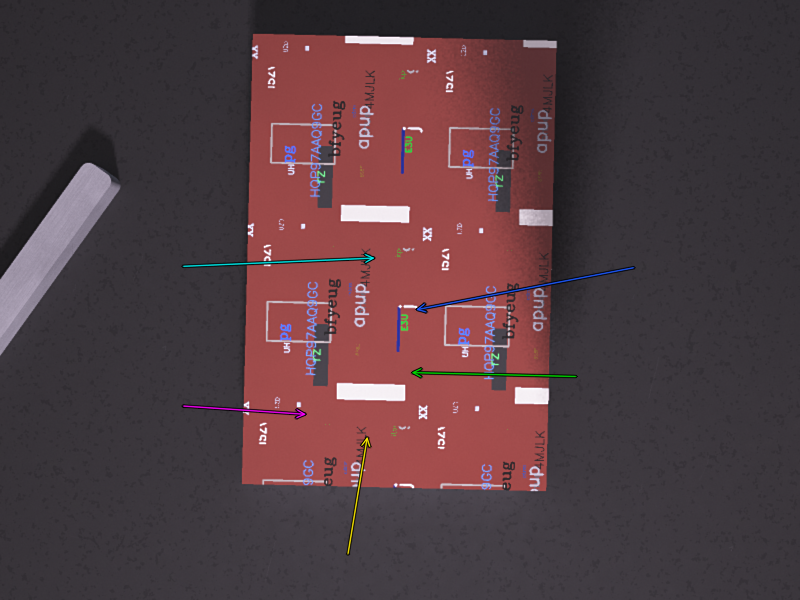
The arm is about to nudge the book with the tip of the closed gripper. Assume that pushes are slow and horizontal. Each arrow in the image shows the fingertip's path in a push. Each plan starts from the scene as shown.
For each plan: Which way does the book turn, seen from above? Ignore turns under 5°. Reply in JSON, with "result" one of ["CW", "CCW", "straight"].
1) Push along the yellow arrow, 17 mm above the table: {"result": "straight"}
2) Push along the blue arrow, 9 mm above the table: {"result": "CW"}
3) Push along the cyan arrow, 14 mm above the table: {"result": "straight"}
